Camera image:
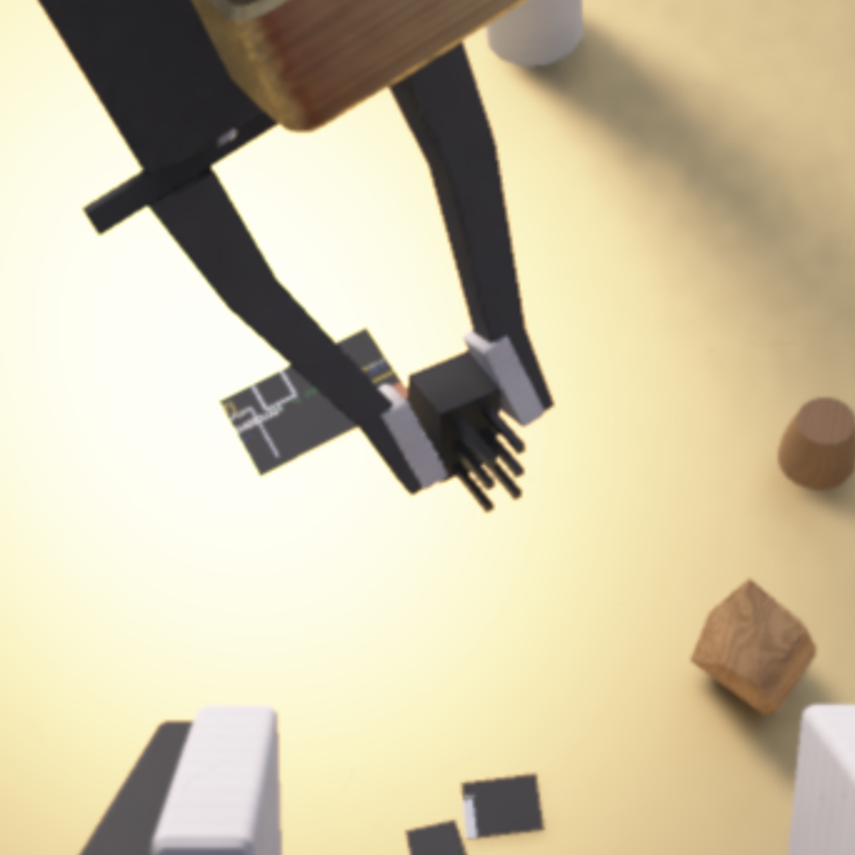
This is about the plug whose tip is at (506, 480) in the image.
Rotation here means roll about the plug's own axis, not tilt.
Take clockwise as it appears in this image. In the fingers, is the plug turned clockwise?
yes
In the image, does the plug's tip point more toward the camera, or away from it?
toward
